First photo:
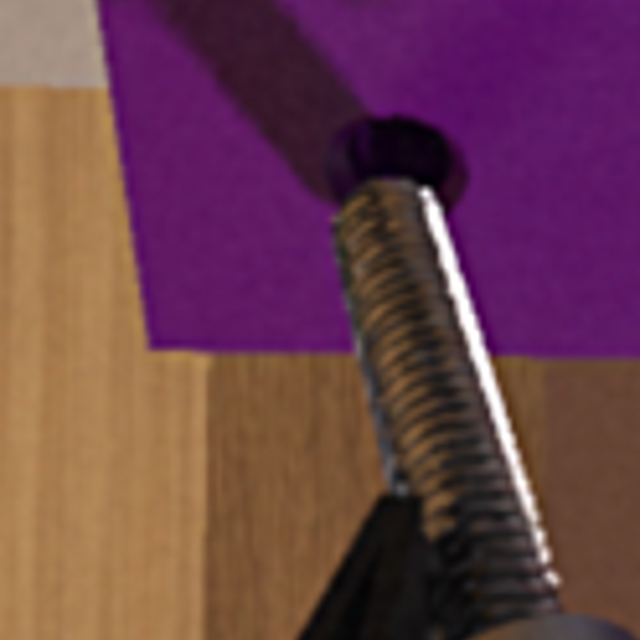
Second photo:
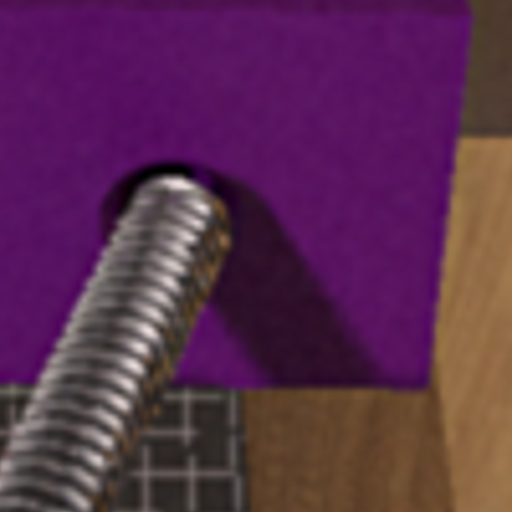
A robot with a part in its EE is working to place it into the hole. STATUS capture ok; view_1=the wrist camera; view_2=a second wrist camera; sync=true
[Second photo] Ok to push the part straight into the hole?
Not yet. Tilt the part's back end 21 degrees right and 3 degrees closer to the camera, pivoting on its leading end. Shift the part 0.9 mm left and 2.4 mm farther from the camera. Then guide it straight in.

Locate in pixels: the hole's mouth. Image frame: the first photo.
x=396, y=170

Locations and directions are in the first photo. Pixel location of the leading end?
x=382, y=220

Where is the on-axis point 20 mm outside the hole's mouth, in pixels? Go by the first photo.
x=340, y=370

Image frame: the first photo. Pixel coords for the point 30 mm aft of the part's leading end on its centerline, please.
x=461, y=509

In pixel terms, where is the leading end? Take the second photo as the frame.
x=183, y=217

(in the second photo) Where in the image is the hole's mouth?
x=171, y=219

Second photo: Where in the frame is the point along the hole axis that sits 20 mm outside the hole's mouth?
x=181, y=415

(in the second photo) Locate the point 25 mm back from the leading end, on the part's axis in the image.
x=58, y=482

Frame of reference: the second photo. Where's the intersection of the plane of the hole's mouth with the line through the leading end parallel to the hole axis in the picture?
x=181, y=193

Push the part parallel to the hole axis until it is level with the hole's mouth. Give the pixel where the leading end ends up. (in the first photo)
x=389, y=195
